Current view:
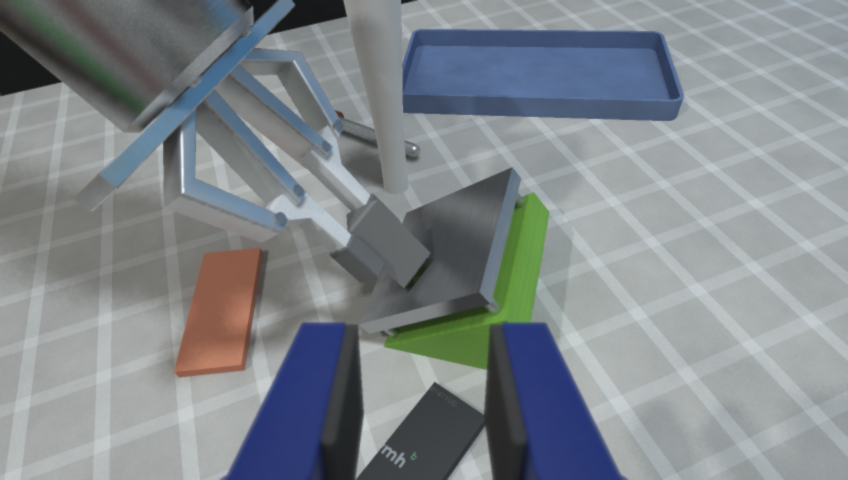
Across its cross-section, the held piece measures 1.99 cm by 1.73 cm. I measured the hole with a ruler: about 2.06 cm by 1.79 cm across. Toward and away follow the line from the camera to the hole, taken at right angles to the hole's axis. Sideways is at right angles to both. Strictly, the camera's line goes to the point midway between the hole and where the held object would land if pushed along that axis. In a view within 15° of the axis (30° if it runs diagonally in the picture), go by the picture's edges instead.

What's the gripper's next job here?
Turn the held piece 2° clockwise, as seen from its rear end. Then slide it straight in.
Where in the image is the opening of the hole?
[415, 272]
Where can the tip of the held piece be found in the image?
[412, 270]
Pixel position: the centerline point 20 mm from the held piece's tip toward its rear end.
[383, 241]
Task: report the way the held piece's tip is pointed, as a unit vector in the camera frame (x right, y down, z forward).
[0.63, 0.64, 0.45]
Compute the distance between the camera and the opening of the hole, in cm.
24.0 cm
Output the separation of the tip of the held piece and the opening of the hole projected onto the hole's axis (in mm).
1.7
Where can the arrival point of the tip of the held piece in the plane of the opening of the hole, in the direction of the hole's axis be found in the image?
[414, 272]
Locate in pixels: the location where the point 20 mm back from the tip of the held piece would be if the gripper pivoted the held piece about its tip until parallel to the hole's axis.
[383, 241]
